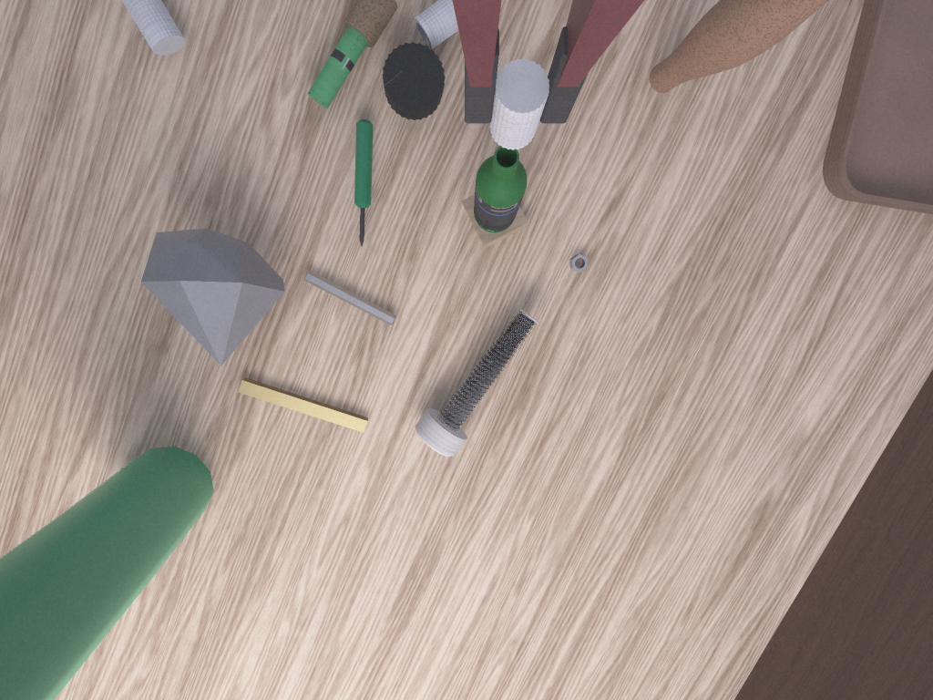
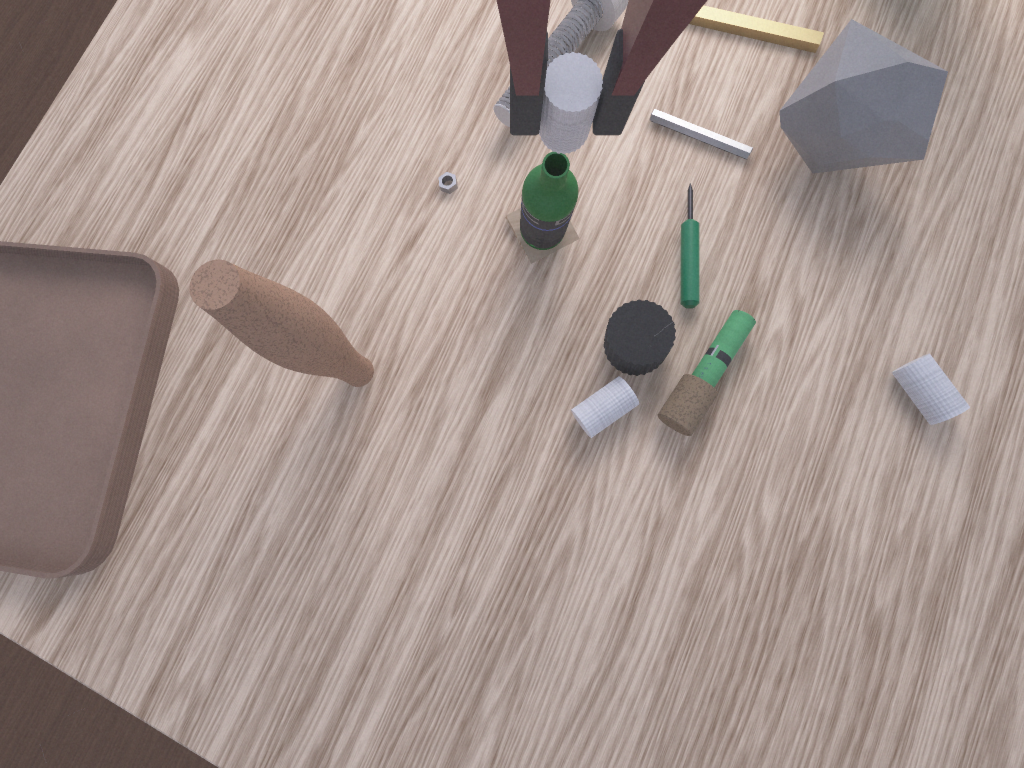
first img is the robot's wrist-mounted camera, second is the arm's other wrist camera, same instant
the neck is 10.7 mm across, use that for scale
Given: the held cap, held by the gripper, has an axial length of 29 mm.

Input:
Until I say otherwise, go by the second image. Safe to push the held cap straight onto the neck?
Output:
Yes. It's lined up and straight, so slide it straight on.

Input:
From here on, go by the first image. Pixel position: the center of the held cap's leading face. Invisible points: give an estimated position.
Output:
[513, 126]

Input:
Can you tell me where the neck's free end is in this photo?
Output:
[506, 156]

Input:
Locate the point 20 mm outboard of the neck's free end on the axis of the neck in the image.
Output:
[511, 137]

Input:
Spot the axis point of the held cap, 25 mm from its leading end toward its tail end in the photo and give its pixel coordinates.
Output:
[521, 91]

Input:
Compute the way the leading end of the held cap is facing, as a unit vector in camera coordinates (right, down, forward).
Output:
[-0.01, 0.00, 1.00]

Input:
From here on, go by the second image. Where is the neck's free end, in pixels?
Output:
[556, 164]

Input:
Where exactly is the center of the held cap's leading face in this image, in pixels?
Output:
[563, 128]

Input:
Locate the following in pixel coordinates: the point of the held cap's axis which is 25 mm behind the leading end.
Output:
[571, 88]

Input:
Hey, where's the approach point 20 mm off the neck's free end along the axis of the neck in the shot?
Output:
[560, 142]

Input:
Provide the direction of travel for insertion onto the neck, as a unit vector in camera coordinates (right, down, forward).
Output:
[0.00, 0.00, 1.00]

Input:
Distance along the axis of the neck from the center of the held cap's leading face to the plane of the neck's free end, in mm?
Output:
29.7 mm

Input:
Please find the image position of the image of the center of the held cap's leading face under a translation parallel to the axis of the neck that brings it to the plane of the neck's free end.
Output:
[556, 163]

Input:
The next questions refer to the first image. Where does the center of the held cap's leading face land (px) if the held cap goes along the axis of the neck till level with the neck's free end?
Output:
[506, 157]
